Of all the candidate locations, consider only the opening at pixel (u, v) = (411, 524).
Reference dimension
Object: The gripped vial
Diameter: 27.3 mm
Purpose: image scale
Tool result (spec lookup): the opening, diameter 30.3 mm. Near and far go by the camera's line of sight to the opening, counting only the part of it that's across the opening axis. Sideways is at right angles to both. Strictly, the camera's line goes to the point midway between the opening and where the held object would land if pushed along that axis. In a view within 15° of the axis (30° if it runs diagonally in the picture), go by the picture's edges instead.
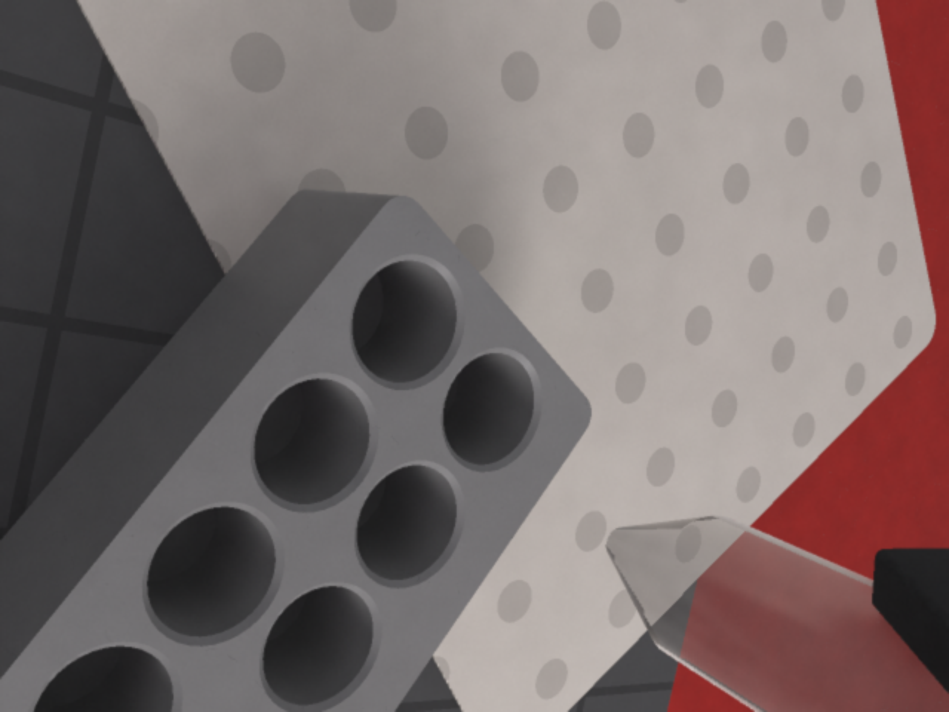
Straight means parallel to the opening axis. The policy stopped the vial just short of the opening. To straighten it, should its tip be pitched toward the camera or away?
Its tip should be pitched toward the camera.
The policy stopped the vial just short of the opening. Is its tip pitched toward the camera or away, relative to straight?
Its tip is pitched away from the camera.
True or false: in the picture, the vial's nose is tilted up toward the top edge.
True
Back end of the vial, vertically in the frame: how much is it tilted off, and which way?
3°, down
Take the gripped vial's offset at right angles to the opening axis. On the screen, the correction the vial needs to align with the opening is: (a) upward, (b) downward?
(b) downward
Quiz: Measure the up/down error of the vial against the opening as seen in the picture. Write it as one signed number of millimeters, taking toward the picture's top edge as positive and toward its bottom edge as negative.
+17 mm
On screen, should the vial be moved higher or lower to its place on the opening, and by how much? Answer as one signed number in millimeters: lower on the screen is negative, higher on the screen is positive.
-17 mm
